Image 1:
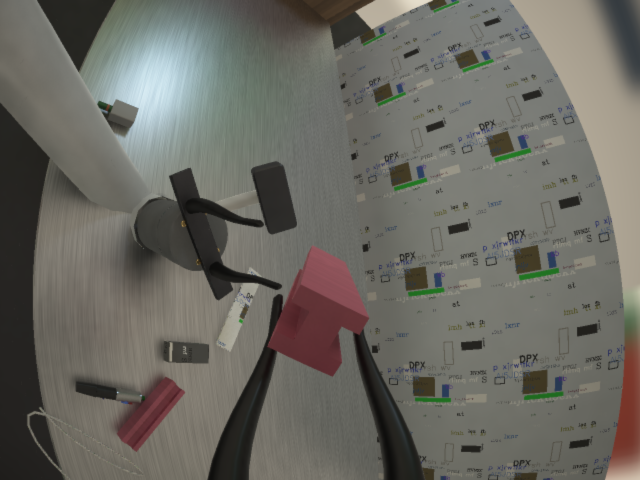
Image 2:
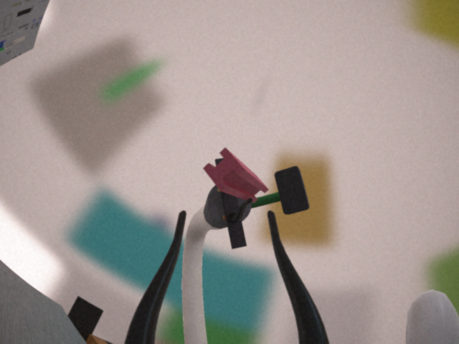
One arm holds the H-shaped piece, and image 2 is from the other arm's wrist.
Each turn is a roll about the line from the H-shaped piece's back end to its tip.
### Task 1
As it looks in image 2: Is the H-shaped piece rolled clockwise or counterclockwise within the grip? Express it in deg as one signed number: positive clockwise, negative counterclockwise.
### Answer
-27

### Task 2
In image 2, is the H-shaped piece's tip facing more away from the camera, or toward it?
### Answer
Toward

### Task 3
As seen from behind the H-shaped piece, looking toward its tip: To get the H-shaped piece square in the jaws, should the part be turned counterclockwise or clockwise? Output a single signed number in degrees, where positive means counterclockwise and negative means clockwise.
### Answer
27
